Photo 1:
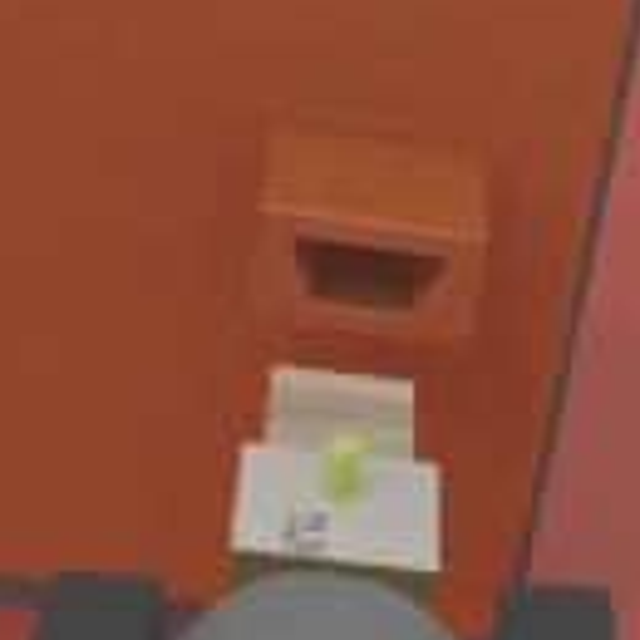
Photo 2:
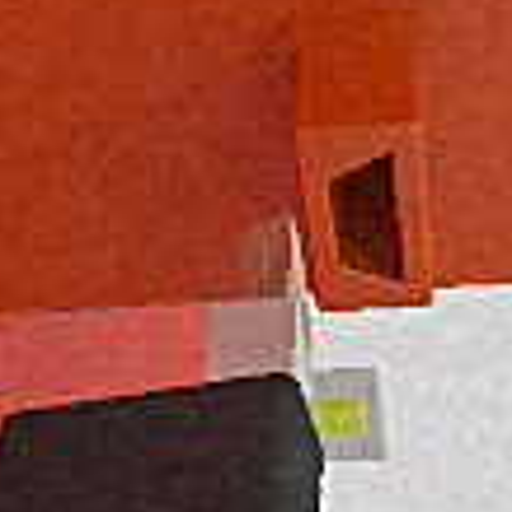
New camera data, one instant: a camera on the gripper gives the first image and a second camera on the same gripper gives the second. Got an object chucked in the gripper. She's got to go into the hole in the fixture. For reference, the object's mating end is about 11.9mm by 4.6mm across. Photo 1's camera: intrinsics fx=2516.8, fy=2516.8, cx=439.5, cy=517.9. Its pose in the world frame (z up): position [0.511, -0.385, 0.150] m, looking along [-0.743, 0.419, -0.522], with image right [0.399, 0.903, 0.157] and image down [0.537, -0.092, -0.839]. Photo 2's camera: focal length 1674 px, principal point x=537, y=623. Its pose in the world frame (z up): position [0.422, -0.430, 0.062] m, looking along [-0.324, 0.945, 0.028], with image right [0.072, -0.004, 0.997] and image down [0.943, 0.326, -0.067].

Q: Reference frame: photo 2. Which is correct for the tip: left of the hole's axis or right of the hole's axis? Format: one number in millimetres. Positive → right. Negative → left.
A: -7.7

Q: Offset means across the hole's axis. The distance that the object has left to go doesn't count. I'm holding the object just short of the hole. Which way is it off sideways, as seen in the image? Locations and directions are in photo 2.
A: Left.

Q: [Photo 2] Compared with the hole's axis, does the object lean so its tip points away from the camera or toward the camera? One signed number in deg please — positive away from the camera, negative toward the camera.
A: -2
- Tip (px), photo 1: x=339, y=395
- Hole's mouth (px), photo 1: x=365, y=279
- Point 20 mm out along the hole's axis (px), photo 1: x=355, y=392
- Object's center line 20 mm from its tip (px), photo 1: x=334, y=520
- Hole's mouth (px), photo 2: x=365, y=224
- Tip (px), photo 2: x=277, y=266
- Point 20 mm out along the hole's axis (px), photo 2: x=364, y=357
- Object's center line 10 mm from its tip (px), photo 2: x=272, y=337
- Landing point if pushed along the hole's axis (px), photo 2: x=280, y=221
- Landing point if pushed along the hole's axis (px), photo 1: x=343, y=355

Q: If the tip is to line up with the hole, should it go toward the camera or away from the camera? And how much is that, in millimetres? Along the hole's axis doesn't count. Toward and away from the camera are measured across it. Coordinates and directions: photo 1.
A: Toward, 7.6 mm

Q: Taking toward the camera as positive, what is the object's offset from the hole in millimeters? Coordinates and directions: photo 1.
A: -7.6 mm
